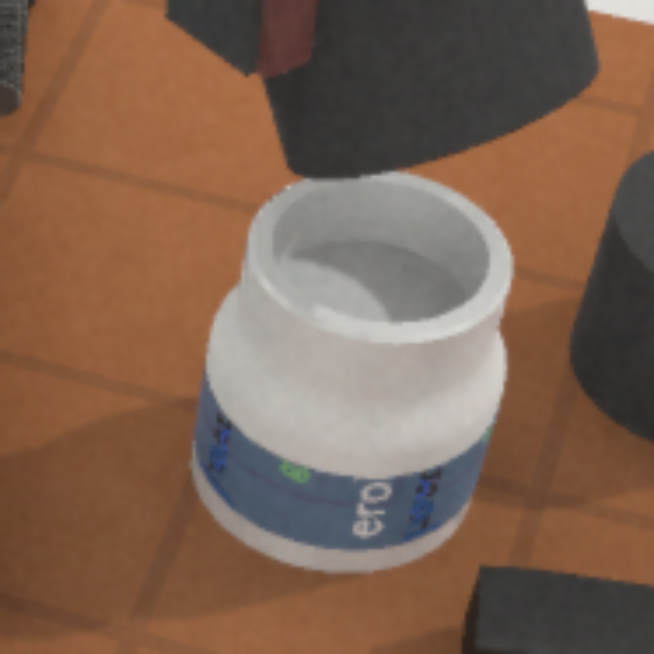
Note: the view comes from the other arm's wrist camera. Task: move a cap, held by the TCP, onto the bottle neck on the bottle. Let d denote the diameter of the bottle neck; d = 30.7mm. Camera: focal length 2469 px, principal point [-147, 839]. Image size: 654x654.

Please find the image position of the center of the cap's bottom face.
[440, 116]
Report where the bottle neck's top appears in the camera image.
[380, 249]
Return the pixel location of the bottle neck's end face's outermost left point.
[255, 226]
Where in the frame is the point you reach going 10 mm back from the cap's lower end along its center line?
[418, 29]
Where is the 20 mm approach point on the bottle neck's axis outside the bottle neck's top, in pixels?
[412, 105]
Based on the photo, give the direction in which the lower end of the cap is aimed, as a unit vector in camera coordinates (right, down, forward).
[0.35, 0.84, 0.42]
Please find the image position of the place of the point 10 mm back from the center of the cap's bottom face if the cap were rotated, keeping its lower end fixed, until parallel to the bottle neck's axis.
[459, 39]
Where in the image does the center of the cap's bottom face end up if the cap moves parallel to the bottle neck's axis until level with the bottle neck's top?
[413, 230]
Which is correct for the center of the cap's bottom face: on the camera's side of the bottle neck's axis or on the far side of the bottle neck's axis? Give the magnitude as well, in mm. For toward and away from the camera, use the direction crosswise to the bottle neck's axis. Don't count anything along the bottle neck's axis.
4 mm to the far side
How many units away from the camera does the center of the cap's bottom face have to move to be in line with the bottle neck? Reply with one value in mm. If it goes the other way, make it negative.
-4
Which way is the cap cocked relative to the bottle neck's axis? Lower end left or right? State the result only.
right
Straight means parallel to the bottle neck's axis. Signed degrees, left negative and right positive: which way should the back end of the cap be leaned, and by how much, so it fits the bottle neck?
+27°
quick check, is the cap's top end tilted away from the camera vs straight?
yes
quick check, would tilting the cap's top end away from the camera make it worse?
yes
